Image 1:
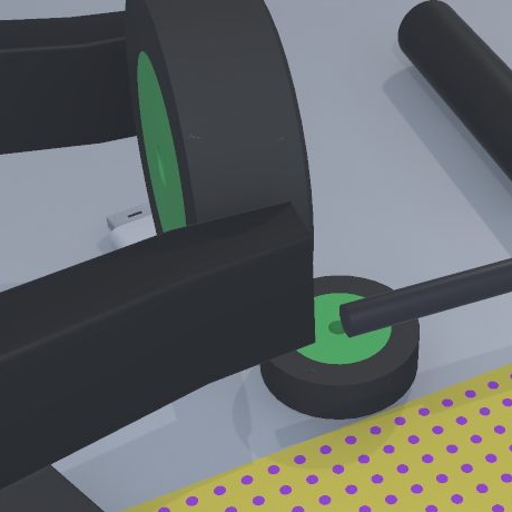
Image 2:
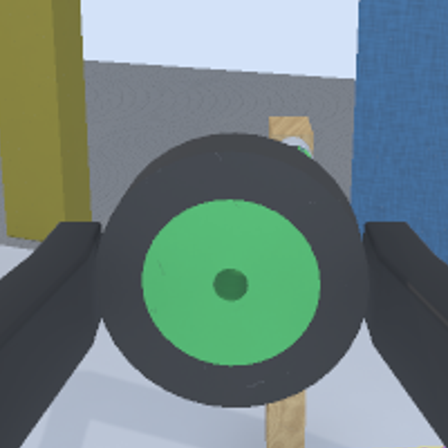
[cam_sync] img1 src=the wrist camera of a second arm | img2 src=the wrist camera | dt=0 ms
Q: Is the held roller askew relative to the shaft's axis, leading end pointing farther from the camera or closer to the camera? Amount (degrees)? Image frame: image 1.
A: Closer, 1.1°
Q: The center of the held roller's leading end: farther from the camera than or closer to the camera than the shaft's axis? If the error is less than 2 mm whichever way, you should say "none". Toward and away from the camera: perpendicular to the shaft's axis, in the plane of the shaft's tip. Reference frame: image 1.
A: Farther
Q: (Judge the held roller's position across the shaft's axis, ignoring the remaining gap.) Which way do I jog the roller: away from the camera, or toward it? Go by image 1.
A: toward
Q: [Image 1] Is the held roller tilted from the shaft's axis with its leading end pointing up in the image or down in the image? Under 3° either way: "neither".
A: Down
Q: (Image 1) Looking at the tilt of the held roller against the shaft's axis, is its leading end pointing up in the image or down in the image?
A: Down
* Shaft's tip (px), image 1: [345, 321]
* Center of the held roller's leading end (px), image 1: [264, 149]
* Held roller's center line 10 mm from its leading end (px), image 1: [196, 160]
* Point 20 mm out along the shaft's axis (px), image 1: [213, 358]
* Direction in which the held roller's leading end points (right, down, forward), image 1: [0.94, -0.20, 0.28]
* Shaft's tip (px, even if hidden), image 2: [333, 327]
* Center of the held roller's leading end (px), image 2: [235, 254]
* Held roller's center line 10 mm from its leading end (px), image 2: [232, 274]
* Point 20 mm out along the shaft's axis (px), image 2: [346, 380]
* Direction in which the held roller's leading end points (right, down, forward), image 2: [0.06, -0.25, 0.97]
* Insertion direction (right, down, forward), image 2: [0.00, -0.29, 0.96]
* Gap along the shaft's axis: 4.4 mm
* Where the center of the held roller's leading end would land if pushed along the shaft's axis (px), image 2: [235, 245]
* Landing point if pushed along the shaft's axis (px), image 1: [292, 143]
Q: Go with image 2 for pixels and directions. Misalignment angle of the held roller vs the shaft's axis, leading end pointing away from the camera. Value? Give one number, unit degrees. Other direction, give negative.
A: 2.6
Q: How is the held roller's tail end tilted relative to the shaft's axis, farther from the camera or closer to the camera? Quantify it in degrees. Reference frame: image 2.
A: Closer, 2.6°
